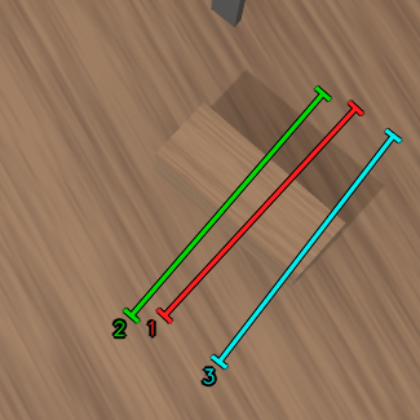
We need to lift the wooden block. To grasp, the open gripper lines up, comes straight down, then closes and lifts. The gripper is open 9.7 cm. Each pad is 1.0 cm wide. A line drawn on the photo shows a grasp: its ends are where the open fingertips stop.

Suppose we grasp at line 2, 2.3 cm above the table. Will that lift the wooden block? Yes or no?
No
